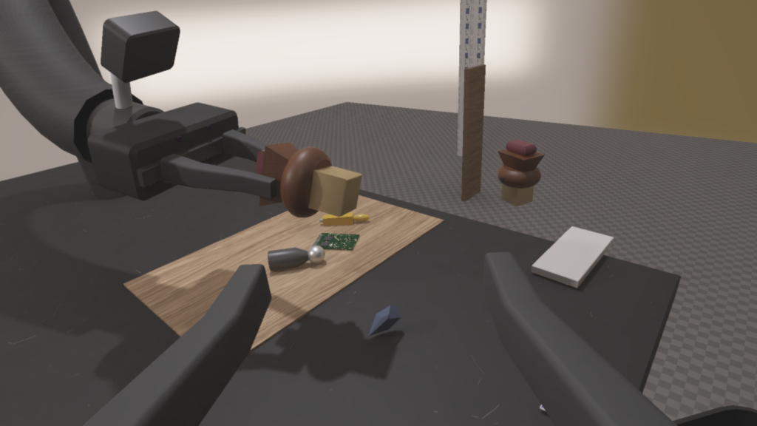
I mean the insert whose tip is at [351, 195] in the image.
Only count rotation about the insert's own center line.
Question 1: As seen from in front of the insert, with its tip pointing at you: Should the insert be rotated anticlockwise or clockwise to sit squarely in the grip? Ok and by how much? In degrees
Anticlockwise, 14°
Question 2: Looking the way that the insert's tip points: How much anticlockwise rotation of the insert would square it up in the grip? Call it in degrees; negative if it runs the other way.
-14
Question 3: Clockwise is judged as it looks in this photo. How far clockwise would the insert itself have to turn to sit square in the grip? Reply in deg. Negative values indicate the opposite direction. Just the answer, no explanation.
-14
